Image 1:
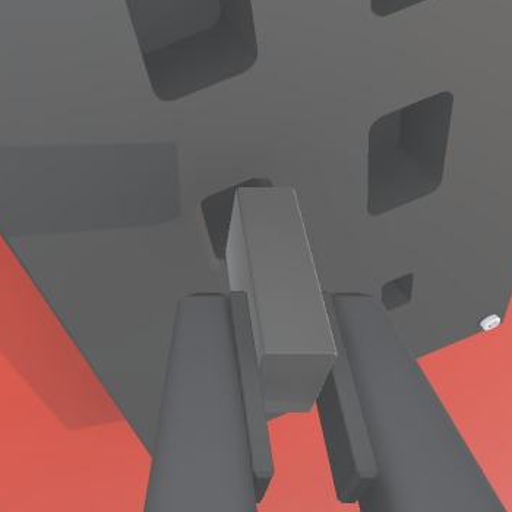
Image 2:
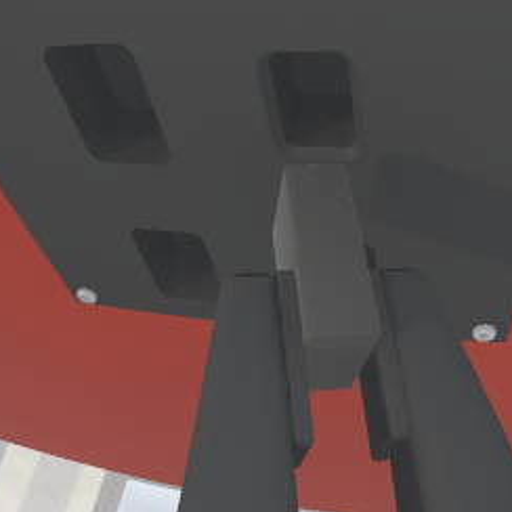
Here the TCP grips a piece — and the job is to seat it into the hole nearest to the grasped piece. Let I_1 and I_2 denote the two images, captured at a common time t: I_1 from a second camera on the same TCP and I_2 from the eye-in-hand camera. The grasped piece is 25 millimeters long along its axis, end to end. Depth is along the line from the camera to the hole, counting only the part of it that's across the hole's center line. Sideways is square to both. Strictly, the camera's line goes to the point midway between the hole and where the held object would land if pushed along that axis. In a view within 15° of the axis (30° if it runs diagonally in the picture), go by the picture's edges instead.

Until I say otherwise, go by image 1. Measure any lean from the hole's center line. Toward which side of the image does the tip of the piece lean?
Right

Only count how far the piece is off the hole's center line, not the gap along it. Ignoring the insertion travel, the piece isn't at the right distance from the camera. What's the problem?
It's too close to the camera.

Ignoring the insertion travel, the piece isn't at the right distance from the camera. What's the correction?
Move it farther from the camera.

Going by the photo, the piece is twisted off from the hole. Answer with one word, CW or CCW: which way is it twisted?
CW

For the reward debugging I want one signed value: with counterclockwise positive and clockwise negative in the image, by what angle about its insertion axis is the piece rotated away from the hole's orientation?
-14.8°

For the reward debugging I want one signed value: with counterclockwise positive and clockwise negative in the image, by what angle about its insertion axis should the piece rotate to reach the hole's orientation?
14.8°
